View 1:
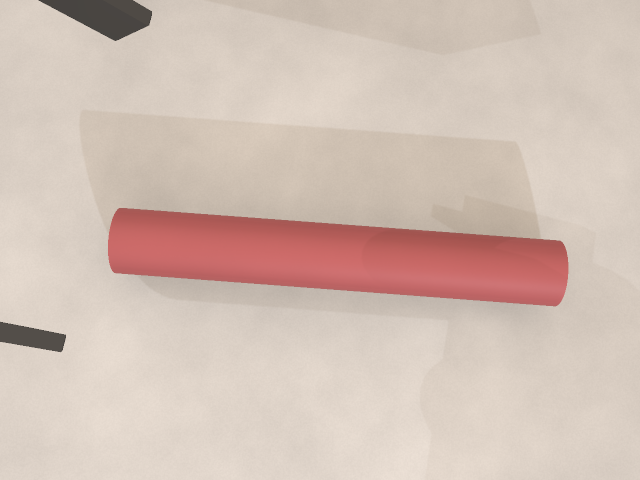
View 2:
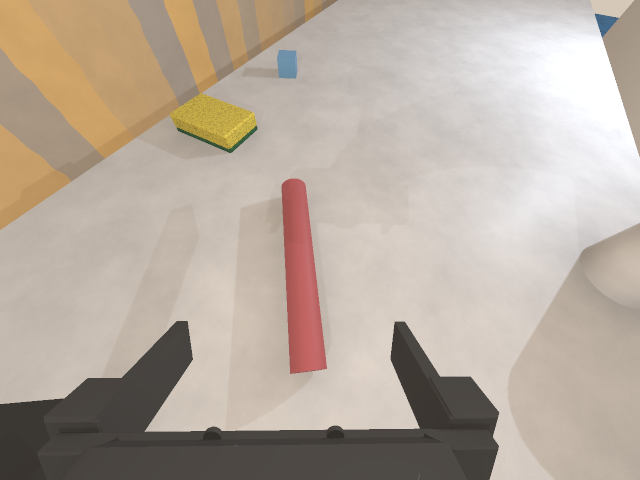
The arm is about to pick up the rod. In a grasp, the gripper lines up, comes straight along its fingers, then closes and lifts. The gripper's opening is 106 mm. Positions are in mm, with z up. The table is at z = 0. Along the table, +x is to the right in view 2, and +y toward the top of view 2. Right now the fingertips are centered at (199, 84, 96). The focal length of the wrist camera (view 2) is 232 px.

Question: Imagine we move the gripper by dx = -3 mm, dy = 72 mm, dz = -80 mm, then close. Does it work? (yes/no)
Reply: yes

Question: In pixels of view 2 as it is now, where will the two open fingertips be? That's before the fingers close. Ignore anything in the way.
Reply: (245, 271) and (353, 272)

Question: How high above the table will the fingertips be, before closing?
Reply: 16 mm

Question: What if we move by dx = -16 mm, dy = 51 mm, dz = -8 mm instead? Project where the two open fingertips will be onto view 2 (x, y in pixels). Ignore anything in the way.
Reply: (193, 258) and (353, 259)

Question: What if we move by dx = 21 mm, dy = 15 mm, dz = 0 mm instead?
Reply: (237, 311) and (424, 312)

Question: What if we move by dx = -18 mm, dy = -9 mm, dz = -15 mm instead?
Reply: (165, 361) and (354, 360)

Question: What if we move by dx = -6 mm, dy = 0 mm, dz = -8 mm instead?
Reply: (186, 341) and (376, 342)

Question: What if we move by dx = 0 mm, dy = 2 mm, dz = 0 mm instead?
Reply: (191, 335) and (390, 335)

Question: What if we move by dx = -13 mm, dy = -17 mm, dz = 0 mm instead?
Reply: (155, 377) and (372, 376)

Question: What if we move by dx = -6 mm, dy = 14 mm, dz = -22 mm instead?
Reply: (203, 320) and (369, 321)
